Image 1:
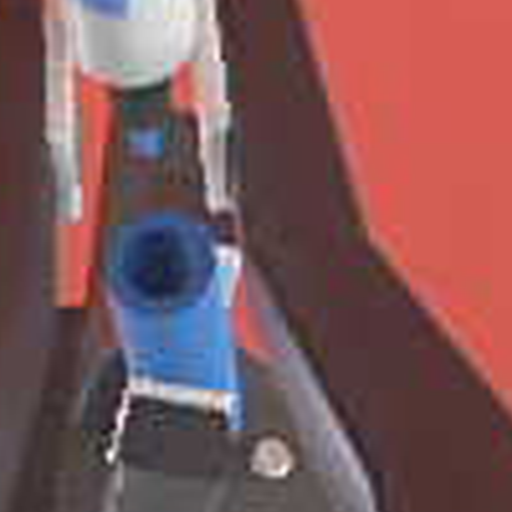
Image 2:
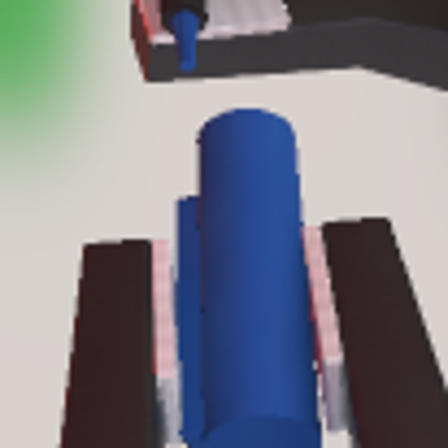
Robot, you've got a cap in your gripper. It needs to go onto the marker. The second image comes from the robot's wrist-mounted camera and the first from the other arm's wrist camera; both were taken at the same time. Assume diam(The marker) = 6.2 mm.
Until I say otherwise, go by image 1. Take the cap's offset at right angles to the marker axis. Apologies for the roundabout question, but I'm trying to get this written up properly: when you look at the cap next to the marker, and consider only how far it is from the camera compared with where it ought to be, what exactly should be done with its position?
Move it farther from the camera
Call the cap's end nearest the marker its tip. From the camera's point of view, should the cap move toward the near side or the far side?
Toward the far side.
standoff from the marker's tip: 11 mm
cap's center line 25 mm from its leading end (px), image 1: (182, 368)
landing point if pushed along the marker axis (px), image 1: (151, 205)
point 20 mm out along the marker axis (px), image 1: (160, 252)
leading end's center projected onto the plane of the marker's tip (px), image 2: (238, 67)
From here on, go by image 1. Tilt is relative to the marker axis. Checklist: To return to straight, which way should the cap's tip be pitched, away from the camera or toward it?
The tip should be pitched 2° away from the camera.
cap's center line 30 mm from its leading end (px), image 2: (260, 387)
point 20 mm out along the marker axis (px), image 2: (198, 205)
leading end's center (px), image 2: (246, 138)
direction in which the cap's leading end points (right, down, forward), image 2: [0.02, -0.70, 0.72]
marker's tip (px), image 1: (146, 147)
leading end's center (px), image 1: (159, 262)
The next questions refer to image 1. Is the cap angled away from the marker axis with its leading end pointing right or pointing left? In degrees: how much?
left, 2°
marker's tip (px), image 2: (187, 65)
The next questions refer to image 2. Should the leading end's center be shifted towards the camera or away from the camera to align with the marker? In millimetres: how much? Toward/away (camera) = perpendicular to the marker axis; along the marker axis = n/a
towards, 1 mm
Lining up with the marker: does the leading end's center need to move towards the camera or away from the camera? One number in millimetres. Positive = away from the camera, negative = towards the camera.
-1
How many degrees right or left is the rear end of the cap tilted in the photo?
2° left.
